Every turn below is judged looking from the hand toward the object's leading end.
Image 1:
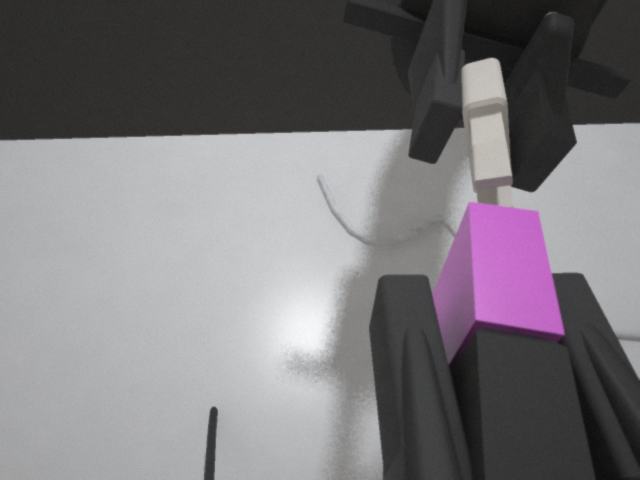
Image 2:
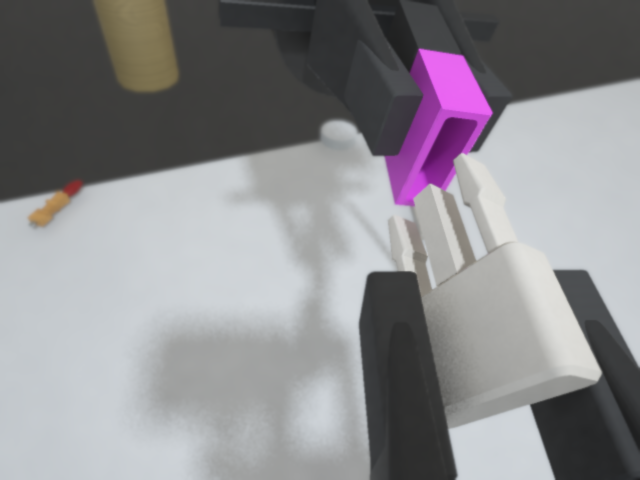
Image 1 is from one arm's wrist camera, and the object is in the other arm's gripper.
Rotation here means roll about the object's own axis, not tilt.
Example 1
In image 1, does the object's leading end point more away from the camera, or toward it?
toward

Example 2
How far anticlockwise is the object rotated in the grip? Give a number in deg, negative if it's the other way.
-31
